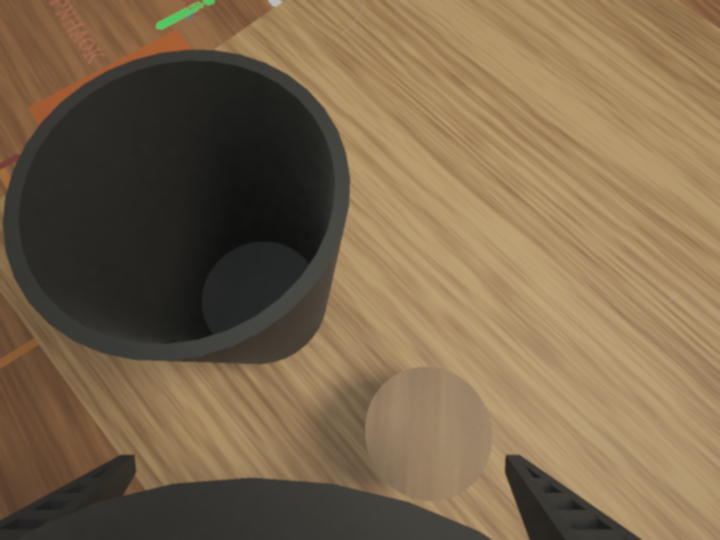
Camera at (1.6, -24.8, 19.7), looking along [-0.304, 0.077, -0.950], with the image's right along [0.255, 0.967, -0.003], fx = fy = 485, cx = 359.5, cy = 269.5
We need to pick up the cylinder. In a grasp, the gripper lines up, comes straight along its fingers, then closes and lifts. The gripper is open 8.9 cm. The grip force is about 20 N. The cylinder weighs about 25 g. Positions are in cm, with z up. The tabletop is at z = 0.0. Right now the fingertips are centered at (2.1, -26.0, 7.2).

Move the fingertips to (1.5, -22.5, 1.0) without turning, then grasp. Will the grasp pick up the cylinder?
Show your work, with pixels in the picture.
Open fingertips: (300, 411) and (539, 410)
Their height above the table: 1.0 cm
Way in: clear.
The fingers overlap it by 2.6 cm from their tips.
Width at the pads: 4.0 cm
Once gripped, the pads press on it head-on.
Weight: about 25 g
Center of mass: (422, 431)
The pads can hold that.
Answer: Yes
